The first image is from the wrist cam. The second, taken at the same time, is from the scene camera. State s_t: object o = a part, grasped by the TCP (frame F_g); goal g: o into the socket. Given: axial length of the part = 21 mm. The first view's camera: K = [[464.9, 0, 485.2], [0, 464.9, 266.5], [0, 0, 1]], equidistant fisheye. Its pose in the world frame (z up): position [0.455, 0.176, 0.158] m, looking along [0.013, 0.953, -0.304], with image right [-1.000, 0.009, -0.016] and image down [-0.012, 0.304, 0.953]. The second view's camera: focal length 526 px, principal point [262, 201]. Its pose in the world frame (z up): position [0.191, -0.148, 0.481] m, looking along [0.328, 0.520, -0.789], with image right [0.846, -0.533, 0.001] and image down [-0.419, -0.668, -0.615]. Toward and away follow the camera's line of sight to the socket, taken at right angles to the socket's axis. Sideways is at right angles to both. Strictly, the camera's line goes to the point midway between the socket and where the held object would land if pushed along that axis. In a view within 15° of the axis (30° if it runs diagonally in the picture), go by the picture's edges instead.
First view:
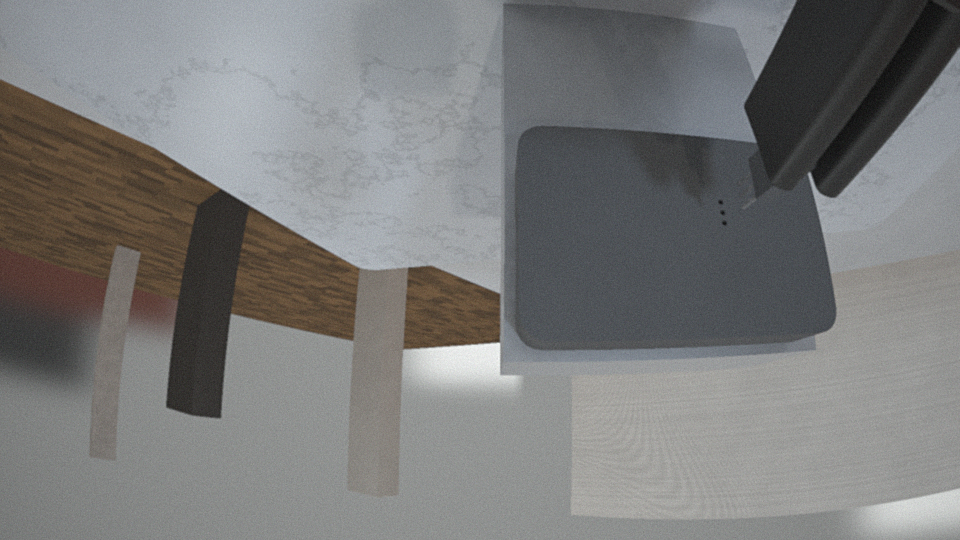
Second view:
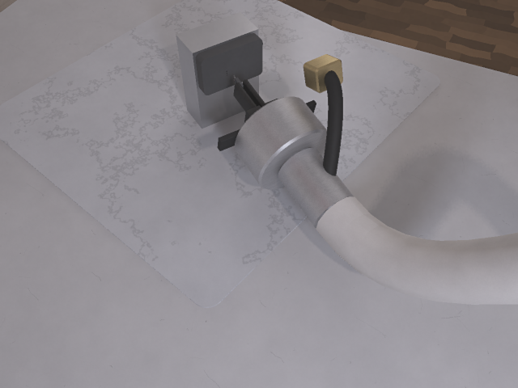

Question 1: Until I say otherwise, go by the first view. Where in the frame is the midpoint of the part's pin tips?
[741, 195]
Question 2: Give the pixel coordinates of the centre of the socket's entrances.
[722, 212]
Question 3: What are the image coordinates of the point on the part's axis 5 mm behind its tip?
[754, 184]
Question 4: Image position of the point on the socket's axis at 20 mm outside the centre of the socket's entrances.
[766, 169]
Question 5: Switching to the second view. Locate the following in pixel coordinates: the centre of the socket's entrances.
[226, 73]
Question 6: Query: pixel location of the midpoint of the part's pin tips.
[233, 77]
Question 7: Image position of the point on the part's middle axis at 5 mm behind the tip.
[235, 80]
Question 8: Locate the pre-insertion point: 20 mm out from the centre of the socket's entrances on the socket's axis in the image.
[236, 83]
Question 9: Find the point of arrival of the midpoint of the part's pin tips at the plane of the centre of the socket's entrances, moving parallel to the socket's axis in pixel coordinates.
[228, 71]
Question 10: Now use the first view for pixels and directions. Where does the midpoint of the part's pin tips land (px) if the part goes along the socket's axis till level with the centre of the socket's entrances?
[717, 218]
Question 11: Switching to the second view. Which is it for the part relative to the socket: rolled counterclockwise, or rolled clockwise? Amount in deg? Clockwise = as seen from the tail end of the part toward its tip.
clockwise, 3°
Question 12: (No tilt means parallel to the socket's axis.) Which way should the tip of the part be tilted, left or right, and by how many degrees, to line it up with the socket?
Left, 6 degrees
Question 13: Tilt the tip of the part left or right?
Left
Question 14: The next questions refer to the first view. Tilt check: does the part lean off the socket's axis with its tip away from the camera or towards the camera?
towards
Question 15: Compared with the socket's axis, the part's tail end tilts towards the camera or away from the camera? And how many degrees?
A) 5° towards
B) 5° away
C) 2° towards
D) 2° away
B
